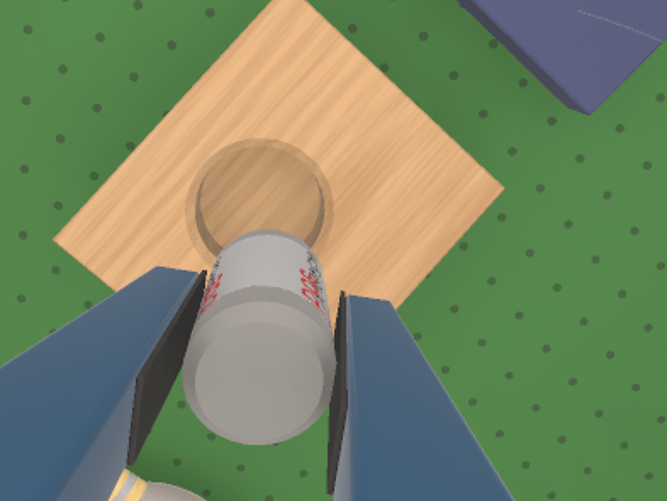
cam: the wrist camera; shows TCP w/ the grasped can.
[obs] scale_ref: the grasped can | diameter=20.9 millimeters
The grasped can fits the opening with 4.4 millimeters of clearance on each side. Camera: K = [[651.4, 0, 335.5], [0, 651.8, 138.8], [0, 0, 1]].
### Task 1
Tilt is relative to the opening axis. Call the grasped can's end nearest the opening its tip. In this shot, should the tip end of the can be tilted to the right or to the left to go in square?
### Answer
It should be tilted to the left.
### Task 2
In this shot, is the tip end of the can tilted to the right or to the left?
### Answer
It's tilted to the right.
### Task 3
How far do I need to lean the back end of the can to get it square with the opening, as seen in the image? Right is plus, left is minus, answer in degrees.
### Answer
1.9°
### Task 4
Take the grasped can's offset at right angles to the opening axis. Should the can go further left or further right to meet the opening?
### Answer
left
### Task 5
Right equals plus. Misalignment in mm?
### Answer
1.4 mm
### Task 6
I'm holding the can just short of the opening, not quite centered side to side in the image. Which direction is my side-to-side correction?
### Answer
Leftward.
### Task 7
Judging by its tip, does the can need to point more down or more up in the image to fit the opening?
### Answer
down
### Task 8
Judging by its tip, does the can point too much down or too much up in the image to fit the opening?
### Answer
up
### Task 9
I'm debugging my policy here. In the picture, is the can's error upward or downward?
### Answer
Downward
